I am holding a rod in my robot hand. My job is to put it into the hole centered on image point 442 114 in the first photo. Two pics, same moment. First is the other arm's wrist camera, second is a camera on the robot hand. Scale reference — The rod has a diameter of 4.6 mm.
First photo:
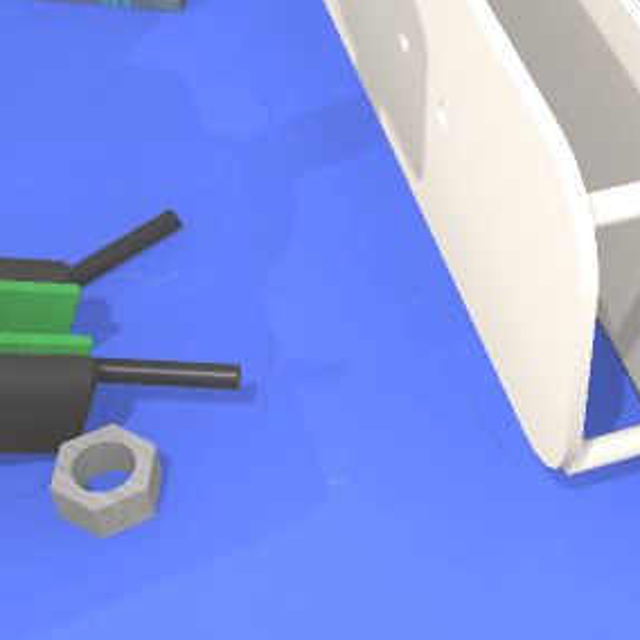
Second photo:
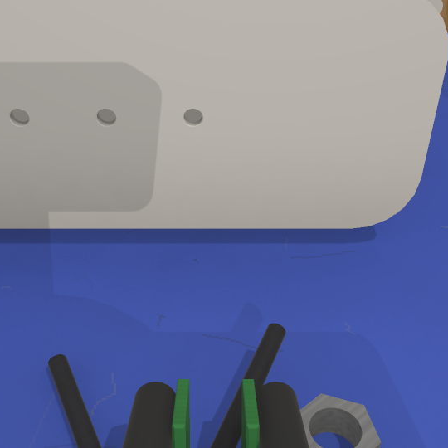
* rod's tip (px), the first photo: (238, 377)
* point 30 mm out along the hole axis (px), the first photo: (276, 148)
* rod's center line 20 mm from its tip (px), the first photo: (125, 371)
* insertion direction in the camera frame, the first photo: [0.93, -0.24, 0.28]
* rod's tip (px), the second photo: (276, 330)
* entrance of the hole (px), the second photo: (193, 117)
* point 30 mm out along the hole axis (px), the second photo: (189, 179)
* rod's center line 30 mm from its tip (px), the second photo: (231, 430)
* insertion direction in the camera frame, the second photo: [0.00, -0.59, 0.81]
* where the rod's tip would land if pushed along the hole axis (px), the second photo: (264, 219)
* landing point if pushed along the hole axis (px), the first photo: (477, 317)

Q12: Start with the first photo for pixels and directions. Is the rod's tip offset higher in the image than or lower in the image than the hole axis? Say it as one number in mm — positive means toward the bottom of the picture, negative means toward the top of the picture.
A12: 37.4

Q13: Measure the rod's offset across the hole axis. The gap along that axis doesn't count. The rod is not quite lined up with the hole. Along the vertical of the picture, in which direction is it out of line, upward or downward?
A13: Downward

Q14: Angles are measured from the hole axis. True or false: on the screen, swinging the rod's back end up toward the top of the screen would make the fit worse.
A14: True

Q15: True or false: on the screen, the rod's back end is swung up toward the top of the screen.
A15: True

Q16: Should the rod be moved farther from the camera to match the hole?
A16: No

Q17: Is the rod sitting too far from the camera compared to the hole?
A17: Yes

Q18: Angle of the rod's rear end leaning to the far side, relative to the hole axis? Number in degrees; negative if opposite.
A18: 15

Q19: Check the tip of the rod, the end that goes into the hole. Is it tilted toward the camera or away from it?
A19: Toward the camera
